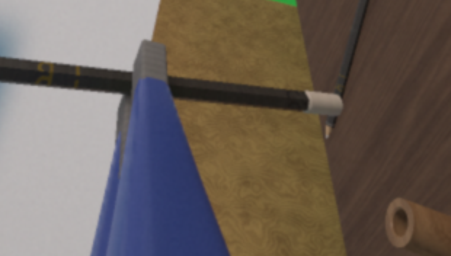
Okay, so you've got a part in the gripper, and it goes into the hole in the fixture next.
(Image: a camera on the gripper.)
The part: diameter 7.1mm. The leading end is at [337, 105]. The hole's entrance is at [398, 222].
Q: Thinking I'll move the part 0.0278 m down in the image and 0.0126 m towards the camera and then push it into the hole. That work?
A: Not yet. Tilt the part's tail end 12° up in the image and 16° away from the camera, pivoting on its leading end. Then make that move, and guide it straight in.
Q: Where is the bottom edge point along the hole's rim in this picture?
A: [396, 235]
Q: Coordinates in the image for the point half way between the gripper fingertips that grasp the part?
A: [141, 78]
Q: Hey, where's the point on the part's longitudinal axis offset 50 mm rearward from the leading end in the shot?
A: [210, 91]
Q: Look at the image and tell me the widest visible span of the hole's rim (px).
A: 28 px
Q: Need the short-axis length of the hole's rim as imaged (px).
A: 16 px
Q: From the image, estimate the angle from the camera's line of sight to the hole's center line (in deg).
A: 56°
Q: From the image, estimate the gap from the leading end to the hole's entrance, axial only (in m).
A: 0.0199 m
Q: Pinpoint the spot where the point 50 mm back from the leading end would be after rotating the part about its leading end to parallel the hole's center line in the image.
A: [201, 55]
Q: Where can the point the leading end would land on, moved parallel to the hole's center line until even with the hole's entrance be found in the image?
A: [391, 125]
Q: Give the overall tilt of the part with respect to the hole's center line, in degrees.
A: 20°
